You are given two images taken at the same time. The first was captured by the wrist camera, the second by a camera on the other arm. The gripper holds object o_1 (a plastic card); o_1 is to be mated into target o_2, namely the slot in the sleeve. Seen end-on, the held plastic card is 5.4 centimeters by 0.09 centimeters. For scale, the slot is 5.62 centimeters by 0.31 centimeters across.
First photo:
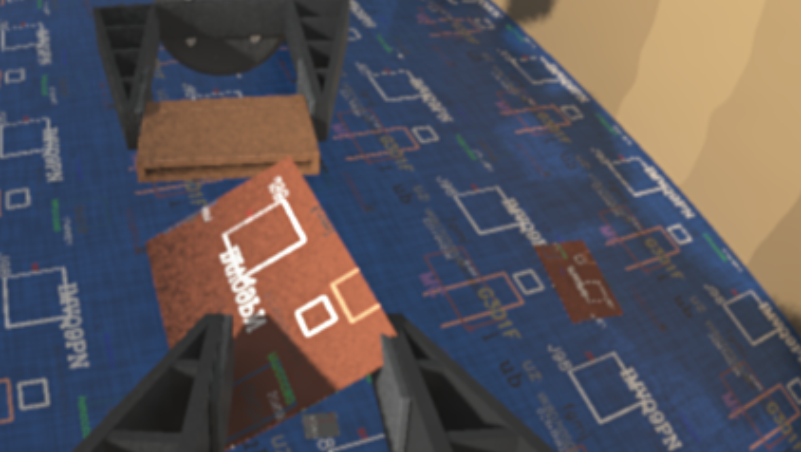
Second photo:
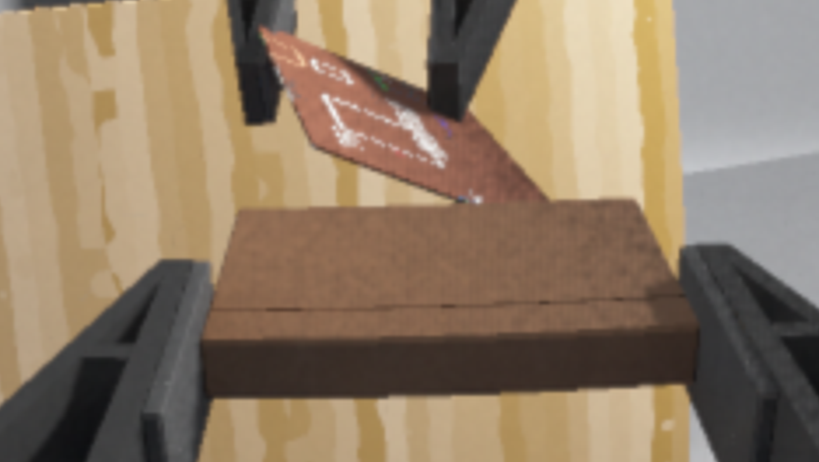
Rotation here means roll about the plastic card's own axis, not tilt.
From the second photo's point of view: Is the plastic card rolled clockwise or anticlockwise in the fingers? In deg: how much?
27° clockwise
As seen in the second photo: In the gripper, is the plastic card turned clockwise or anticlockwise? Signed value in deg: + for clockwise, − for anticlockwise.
27
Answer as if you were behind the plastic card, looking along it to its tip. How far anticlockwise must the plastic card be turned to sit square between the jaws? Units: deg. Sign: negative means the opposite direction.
-27
